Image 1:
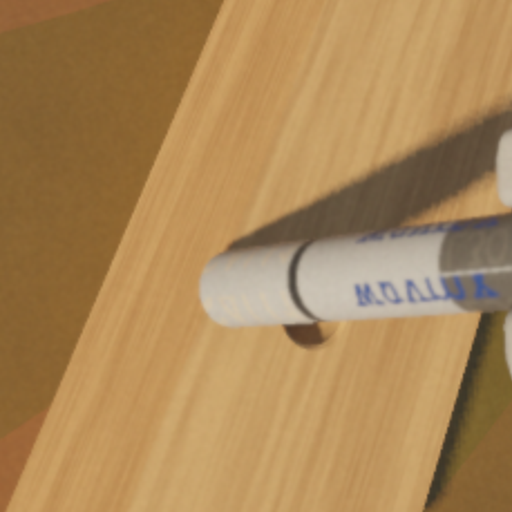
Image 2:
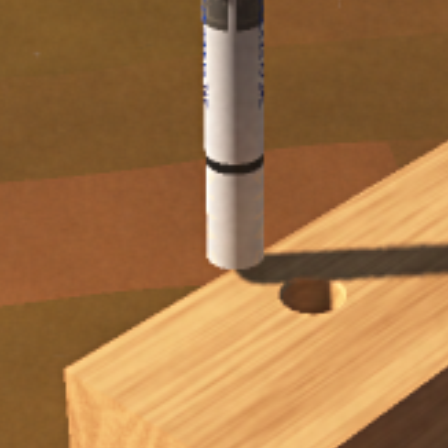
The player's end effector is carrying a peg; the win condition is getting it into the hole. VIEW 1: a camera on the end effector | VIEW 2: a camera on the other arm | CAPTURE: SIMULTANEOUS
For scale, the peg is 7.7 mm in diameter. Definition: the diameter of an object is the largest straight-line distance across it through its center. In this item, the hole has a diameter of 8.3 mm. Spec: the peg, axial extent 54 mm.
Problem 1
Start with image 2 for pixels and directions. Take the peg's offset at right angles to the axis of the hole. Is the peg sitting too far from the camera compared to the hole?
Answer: Yes

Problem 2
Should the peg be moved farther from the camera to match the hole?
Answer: No

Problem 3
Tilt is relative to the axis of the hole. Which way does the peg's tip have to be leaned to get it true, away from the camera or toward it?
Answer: Away

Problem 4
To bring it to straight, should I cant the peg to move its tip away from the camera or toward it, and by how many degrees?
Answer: Tip away from the camera, 2°

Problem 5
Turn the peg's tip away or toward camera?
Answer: away

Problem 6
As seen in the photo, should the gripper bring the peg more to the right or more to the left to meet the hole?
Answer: It should bring it more to the right.

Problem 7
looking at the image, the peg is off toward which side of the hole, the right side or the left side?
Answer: the left side
